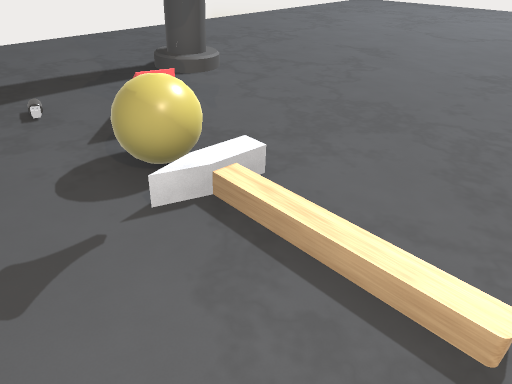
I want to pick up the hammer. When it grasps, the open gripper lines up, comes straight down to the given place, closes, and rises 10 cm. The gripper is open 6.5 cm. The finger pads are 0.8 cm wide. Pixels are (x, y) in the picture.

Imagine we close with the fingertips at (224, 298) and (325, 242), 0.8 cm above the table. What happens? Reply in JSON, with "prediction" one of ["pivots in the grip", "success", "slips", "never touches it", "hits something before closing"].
{"prediction": "hits something before closing"}
